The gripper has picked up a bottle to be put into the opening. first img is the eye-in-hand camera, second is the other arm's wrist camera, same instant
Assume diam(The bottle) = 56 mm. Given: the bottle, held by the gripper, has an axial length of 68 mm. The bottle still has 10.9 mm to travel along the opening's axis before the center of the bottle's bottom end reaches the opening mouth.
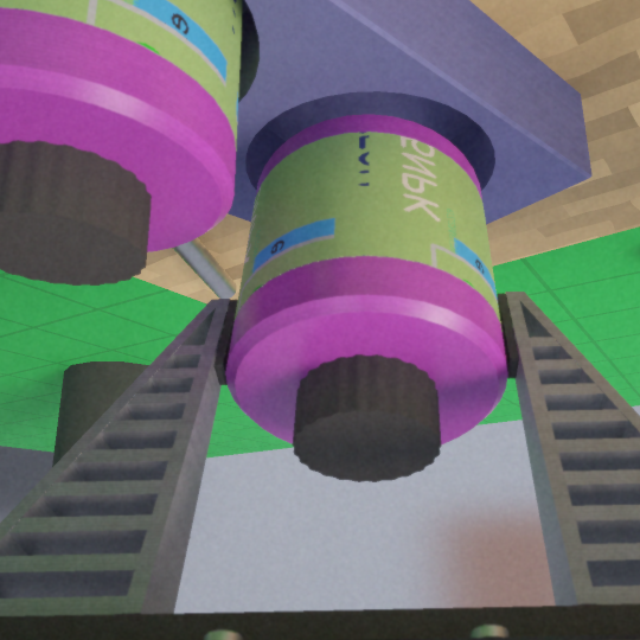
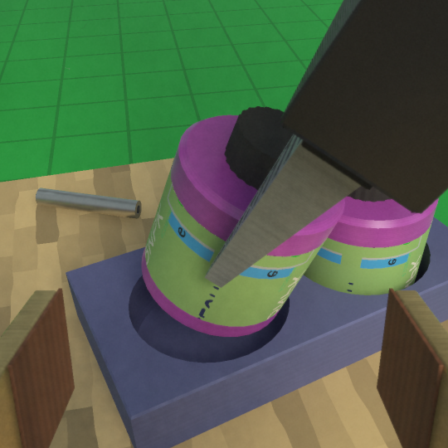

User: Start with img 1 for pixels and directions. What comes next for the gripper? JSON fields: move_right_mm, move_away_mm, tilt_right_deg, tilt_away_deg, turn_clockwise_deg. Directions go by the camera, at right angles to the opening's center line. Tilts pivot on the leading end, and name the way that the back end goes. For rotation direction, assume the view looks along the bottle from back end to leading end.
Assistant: {"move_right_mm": 0.7, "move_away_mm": 1.4, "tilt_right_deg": 1, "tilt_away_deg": 20, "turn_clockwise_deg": 0}
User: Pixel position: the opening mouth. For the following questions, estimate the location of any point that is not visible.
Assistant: x=371, y=173
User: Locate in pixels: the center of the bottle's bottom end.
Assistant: x=369, y=208
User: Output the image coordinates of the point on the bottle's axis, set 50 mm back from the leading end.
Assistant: x=367, y=371
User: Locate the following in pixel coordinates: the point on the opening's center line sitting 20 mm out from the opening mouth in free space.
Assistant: x=373, y=243
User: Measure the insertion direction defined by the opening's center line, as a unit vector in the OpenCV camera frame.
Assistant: [-0.03, -0.95, 0.30]
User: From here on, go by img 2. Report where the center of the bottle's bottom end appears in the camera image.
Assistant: x=212, y=278
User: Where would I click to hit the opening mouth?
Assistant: x=209, y=298
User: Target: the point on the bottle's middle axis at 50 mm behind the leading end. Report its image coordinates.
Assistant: x=259, y=180
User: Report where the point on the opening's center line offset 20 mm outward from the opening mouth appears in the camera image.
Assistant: x=207, y=260
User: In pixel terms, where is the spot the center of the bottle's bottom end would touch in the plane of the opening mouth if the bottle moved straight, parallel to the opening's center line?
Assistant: x=213, y=298
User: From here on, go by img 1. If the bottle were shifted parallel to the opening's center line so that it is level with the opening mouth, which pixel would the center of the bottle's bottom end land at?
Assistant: x=368, y=170
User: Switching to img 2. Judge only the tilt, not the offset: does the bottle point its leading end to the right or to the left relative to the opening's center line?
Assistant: left
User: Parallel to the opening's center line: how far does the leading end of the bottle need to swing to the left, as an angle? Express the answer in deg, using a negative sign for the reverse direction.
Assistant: -19
